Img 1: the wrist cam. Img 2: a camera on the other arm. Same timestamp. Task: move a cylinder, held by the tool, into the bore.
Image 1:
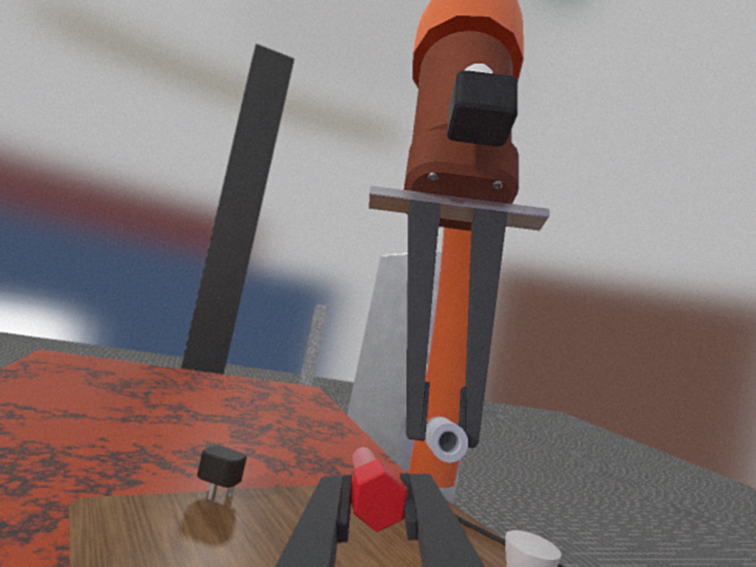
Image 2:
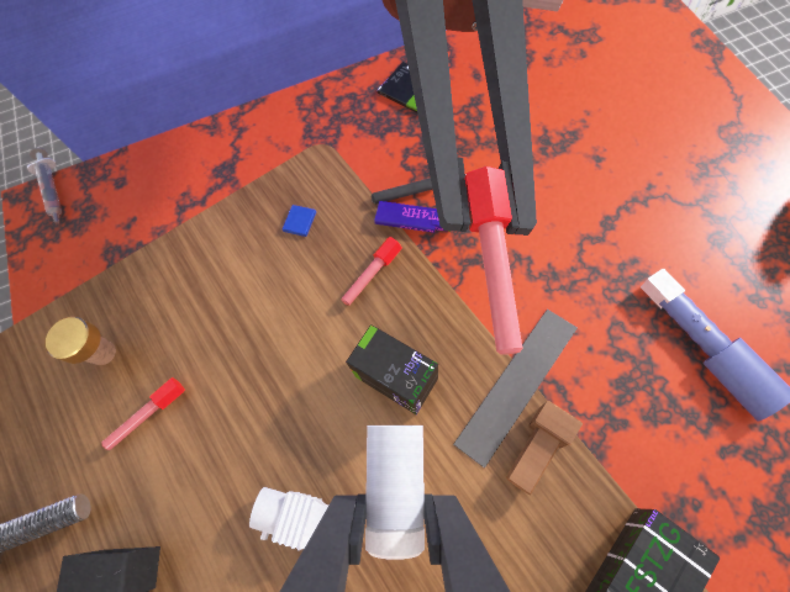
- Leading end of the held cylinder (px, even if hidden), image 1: (362, 457)
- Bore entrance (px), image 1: (449, 442)
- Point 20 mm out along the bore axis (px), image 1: (458, 450)
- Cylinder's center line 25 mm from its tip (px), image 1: (368, 472)
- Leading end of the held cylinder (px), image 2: (510, 353)
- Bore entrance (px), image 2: (395, 425)
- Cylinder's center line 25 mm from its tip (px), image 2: (497, 273)
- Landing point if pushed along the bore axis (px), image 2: (514, 425)
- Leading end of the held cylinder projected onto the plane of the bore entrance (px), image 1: (364, 448)
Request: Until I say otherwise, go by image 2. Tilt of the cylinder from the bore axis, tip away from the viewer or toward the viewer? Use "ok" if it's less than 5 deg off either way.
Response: ok
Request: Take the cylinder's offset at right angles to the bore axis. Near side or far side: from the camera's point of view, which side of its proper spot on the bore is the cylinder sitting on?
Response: Far side
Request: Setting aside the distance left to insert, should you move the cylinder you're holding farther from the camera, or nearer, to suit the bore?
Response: Nearer
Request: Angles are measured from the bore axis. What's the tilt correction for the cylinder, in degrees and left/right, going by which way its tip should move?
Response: 5° left
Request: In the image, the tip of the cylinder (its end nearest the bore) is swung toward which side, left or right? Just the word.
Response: right
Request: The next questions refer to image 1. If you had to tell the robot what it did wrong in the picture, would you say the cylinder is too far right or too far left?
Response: I'd say it's too far left.
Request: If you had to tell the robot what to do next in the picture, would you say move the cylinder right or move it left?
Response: I'd say move it right.
